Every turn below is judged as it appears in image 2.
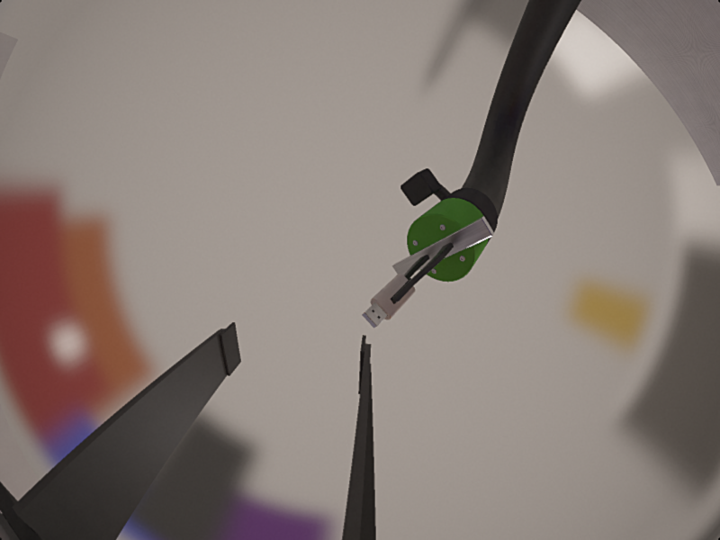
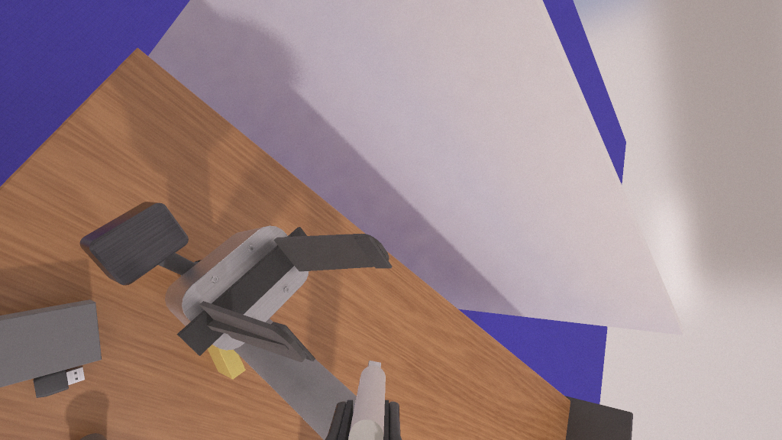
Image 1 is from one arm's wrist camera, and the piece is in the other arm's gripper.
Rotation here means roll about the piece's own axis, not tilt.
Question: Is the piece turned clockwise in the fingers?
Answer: yes
